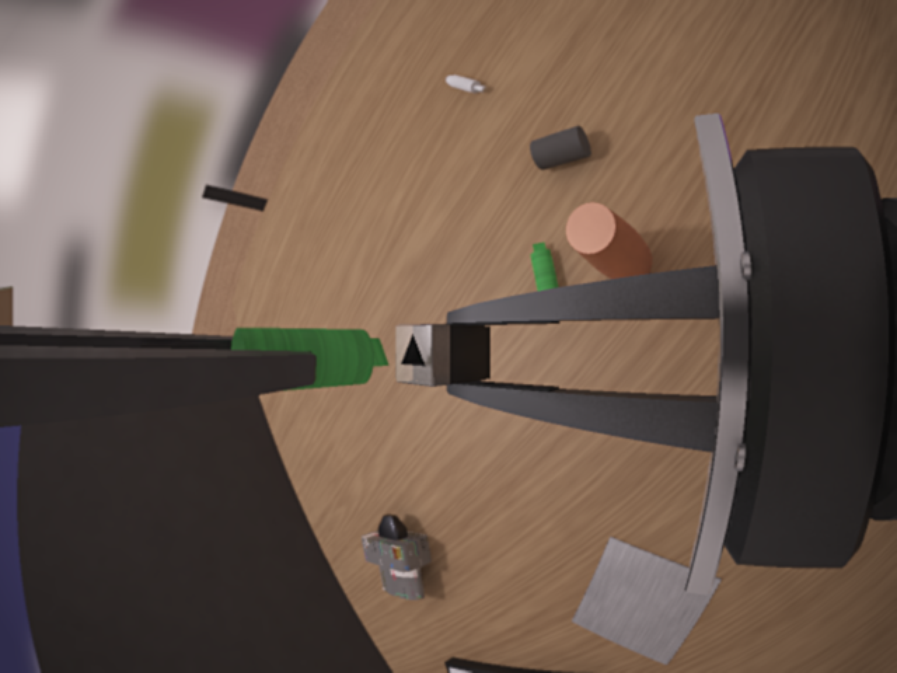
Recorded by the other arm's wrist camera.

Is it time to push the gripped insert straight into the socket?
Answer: Yes. It's lined up and straight, so guide it straight in.
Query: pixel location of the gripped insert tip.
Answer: (380, 356)
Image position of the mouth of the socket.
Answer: (412, 354)
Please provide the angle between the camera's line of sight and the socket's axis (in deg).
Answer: 47
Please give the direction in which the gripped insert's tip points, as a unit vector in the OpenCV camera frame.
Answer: [0.67, 0.00, 0.74]
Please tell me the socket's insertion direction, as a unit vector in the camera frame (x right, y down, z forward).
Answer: [0.67, 0.00, 0.74]
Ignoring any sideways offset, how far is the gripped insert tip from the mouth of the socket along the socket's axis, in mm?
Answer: 10.4 mm
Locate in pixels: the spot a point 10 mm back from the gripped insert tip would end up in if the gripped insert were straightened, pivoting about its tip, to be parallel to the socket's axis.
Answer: (344, 357)
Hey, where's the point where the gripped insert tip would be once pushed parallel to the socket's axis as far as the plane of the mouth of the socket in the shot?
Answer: (412, 354)
